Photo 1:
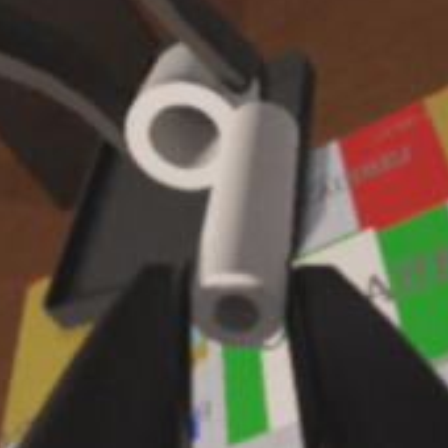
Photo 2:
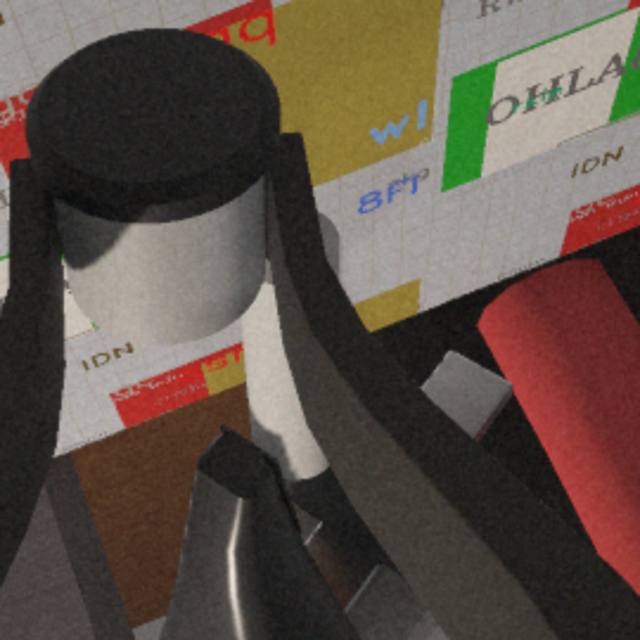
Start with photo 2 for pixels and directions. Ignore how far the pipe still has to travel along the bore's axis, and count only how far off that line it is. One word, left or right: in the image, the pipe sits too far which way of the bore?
right
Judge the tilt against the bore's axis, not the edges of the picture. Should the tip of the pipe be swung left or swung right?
It should be swung right.
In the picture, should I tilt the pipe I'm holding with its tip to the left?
No
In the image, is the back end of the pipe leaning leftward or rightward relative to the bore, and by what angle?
Rightward, 2.2°
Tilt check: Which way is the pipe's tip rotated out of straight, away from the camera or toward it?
The tip is rotated 3.2° toward the camera.
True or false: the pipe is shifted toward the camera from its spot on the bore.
False
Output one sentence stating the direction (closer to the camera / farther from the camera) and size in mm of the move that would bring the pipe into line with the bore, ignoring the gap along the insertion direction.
Move it 7.5 mm closer to the camera.
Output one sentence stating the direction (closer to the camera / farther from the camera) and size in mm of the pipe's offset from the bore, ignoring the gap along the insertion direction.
The pipe is 7.5 mm farther from the camera.
